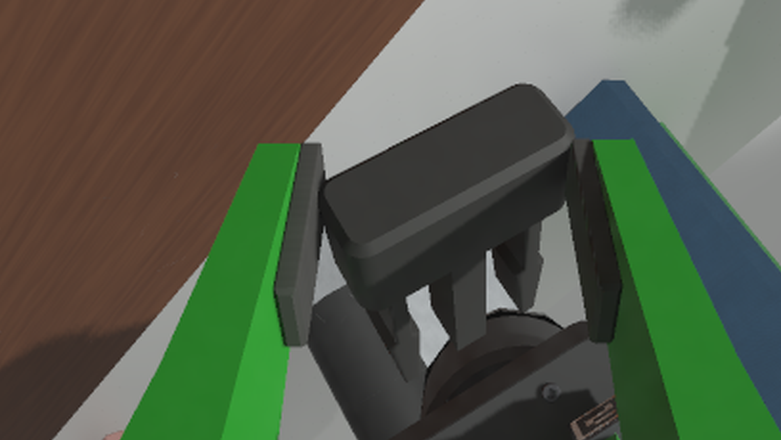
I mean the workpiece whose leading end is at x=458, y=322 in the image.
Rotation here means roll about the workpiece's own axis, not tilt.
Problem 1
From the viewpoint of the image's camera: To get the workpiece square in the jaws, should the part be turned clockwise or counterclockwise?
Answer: Clockwise
